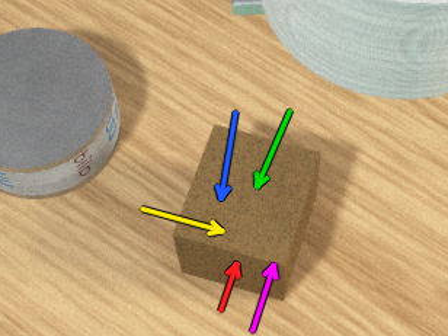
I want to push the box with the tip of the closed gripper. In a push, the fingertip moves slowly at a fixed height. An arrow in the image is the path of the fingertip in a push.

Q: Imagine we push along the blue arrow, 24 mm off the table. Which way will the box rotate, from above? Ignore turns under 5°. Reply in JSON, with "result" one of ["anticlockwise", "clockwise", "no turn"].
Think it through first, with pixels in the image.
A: The push goes from (235, 112) to (221, 198).
In the image, it goes mostly down.
The center of mass is at (249, 214).
The push's line passes left of the center of mass.
Pushing down, left of the center of mass, turns it counterclockwise.
Answer: {"result": "anticlockwise"}
